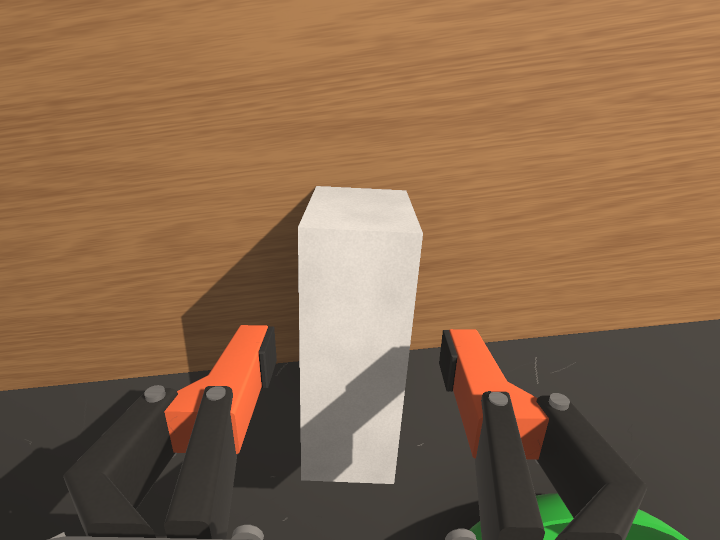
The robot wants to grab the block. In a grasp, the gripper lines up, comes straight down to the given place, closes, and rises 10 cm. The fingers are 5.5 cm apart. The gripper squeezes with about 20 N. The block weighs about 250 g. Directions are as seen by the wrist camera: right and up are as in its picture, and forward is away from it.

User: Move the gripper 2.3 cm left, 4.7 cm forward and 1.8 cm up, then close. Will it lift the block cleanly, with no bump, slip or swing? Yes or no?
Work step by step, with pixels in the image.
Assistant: Open fingertips: [245, 283] and [368, 285]
Their height above the table: 2.1 cm
Way in: a finger hits the block at [374, 316].
Answer: No
